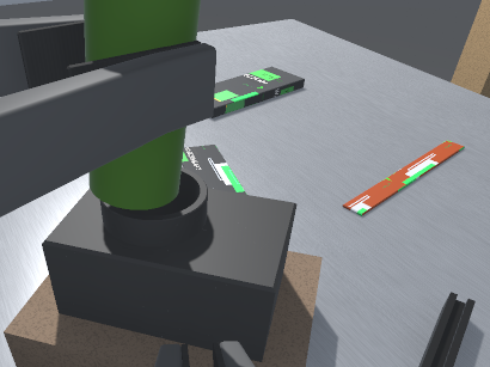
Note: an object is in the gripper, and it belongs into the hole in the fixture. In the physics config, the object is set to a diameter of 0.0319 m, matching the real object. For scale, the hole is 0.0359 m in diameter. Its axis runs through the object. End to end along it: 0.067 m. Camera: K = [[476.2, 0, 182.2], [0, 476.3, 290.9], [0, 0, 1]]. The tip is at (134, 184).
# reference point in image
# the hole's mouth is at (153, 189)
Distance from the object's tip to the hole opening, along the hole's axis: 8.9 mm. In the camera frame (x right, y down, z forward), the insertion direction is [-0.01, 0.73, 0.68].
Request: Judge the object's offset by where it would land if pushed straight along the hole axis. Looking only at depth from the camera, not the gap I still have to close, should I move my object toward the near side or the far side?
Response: Toward the far side.
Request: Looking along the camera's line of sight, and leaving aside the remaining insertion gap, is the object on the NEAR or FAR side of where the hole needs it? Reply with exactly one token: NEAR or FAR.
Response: NEAR
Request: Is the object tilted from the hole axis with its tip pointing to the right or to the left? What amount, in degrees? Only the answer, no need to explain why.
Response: left, 6 deg
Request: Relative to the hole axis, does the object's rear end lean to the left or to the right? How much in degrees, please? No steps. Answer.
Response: right, 6 deg
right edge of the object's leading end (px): (178, 186)
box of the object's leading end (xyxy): [89, 162, 178, 209]
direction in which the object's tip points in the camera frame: [-0.11, 0.72, 0.68]
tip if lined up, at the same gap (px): (153, 168)
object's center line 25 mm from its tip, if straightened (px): (129, 115)
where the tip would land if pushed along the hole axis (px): (136, 205)
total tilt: 6 deg
